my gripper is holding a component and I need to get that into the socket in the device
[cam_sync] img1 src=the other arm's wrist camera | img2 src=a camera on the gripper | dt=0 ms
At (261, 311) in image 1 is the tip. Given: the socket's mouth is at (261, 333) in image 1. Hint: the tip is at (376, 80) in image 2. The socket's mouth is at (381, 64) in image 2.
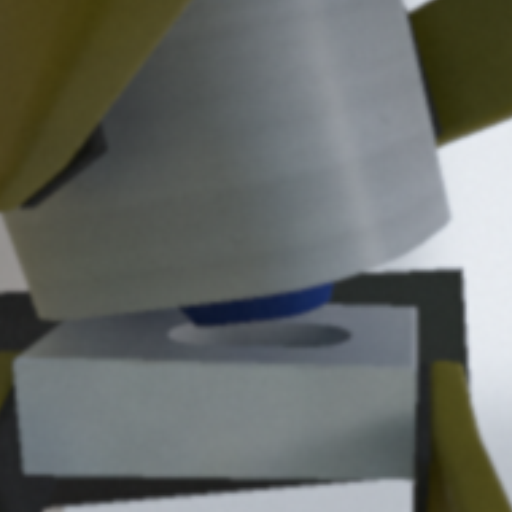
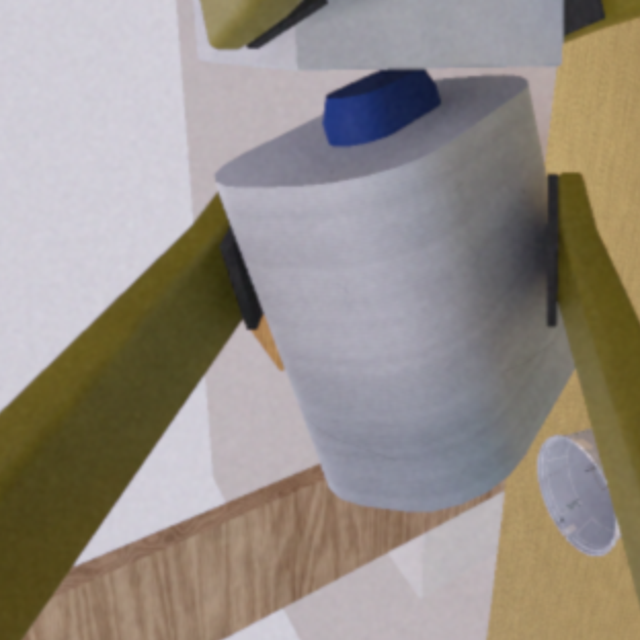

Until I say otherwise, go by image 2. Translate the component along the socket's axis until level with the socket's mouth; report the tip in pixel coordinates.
(375, 64)

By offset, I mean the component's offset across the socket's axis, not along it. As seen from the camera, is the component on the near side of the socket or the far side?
far

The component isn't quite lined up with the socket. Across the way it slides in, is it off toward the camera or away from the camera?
away

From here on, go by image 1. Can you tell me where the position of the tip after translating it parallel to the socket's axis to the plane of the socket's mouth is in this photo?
(261, 329)

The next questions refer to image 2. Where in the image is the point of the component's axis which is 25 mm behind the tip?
(412, 212)

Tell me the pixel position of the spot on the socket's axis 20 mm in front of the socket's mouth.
(385, 181)

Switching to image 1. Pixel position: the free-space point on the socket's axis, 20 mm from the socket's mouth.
(258, 193)

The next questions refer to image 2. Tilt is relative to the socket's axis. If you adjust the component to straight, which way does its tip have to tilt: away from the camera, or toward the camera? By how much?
Away from the camera, 7 degrees

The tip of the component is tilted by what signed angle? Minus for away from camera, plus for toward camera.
+7°

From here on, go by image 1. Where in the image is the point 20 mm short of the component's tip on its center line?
(220, 174)

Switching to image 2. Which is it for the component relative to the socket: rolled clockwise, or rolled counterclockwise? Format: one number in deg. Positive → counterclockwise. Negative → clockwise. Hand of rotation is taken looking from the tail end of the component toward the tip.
-22

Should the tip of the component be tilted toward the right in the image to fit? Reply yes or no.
yes

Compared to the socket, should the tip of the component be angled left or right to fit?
Right.

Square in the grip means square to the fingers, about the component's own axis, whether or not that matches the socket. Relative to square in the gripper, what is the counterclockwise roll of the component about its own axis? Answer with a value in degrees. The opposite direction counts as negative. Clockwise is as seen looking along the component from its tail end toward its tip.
22

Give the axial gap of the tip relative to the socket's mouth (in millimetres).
3
